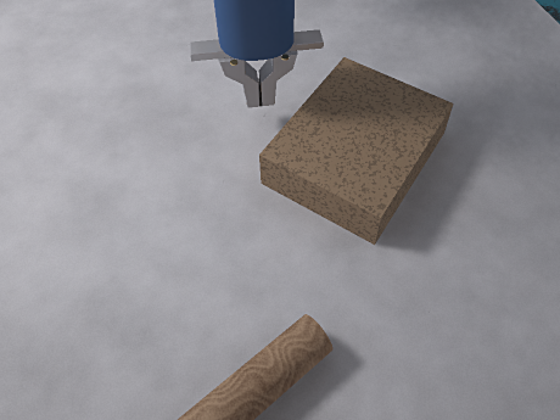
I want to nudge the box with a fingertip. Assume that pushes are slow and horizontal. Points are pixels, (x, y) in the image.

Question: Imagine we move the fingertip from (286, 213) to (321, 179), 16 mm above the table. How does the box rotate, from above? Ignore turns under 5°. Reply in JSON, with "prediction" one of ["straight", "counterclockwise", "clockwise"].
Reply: {"prediction": "straight"}
